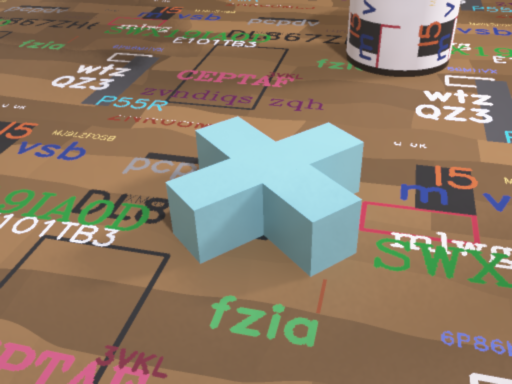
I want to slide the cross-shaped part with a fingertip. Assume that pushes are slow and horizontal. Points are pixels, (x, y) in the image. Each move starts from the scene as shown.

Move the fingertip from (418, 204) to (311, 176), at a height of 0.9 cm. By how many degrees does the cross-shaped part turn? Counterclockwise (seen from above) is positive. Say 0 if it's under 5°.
30

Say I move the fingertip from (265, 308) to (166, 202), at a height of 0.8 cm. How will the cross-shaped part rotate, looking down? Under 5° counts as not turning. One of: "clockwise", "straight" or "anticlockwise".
clockwise

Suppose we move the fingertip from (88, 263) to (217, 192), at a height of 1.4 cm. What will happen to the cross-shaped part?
It slides, and turns clockwise by about 10° (seen from above).

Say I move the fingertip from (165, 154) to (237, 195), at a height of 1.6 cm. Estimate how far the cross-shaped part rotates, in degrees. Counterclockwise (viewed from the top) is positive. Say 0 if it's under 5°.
15

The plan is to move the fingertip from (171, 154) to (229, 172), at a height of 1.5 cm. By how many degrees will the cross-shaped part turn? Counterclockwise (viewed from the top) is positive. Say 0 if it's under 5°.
-8

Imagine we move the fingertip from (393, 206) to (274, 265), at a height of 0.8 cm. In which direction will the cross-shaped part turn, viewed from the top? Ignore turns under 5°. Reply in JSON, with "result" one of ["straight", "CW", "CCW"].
{"result": "CW"}

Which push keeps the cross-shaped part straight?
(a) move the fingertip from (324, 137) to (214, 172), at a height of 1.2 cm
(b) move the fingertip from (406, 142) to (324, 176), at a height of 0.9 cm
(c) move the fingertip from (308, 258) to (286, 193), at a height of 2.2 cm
(b)

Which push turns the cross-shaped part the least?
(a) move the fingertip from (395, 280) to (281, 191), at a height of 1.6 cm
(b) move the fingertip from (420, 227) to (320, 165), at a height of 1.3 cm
(a)
